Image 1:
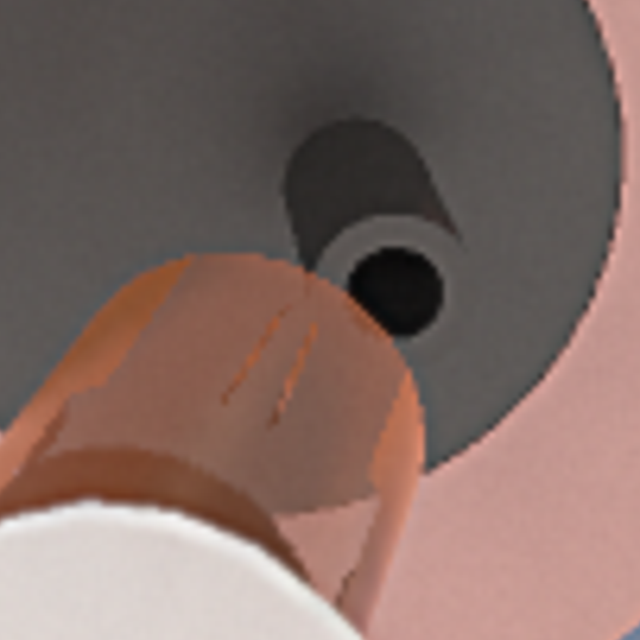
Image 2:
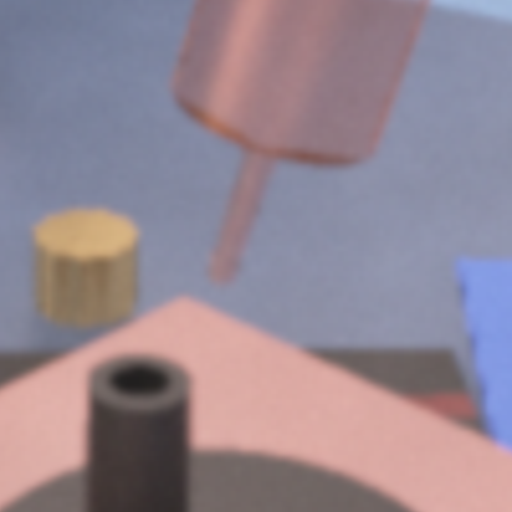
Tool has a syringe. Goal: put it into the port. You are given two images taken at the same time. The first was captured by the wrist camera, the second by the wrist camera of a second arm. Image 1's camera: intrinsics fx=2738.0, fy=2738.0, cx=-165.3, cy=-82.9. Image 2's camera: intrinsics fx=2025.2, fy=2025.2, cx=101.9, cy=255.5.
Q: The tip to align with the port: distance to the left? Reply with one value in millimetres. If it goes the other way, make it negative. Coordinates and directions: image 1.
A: -7
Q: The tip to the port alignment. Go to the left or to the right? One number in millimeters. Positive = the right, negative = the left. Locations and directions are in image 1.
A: +7
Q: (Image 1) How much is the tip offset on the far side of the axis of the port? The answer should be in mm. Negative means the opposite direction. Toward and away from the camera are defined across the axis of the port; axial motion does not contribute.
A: -5
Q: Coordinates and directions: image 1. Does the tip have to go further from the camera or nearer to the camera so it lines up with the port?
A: further
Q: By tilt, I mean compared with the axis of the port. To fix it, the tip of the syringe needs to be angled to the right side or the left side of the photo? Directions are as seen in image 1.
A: It needs to be angled to the left side.
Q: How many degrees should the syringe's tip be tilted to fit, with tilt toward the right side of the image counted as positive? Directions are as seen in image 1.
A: -14°
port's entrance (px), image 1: (394, 293)
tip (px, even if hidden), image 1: (296, 323)
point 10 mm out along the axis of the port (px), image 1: (411, 340)
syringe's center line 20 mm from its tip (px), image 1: (237, 432)
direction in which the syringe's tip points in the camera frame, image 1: [0.33, -0.18, 0.93]
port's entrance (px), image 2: (139, 380)
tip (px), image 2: (219, 278)
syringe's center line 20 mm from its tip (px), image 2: (277, 105)
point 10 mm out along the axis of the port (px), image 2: (141, 299)
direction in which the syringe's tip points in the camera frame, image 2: [-0.26, 0.86, 0.44]
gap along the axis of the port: 14 mm
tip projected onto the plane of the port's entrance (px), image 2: (214, 393)
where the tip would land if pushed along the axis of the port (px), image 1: (280, 259)
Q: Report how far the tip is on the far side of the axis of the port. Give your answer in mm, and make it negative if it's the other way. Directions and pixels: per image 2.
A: -2
